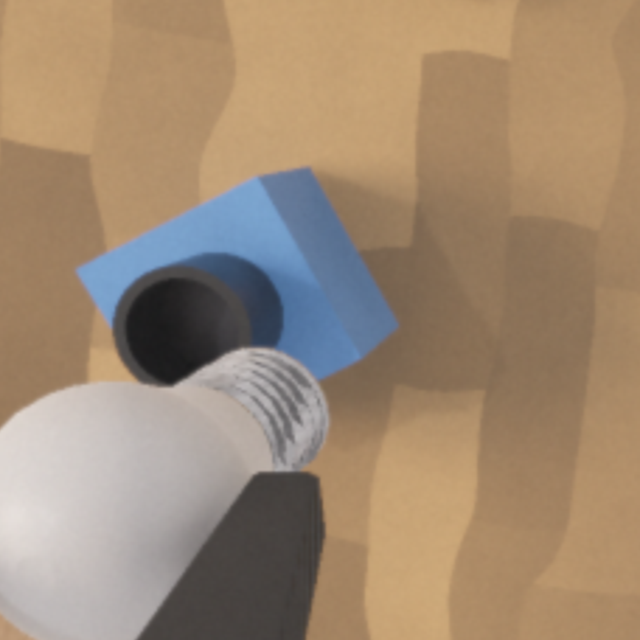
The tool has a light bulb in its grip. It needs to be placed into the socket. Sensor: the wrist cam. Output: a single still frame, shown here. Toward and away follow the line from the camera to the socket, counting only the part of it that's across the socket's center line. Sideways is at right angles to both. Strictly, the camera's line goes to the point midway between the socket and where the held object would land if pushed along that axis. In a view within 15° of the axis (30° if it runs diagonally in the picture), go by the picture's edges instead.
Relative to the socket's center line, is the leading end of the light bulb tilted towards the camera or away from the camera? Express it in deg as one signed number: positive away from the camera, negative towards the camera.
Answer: -13

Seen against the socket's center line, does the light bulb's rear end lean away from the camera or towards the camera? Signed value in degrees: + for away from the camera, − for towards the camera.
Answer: +13

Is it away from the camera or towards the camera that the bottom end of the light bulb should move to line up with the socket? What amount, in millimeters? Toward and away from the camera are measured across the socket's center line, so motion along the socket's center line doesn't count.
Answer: 20.6 mm away

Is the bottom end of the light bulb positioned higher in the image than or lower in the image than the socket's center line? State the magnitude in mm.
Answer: 12.6 mm lower
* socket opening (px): (182, 333)
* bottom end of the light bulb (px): (268, 409)
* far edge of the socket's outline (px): (135, 361)
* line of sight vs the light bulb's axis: 32 degrees
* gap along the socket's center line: 48.1 mm
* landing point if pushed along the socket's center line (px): (363, 334)
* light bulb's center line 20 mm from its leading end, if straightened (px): (209, 455)
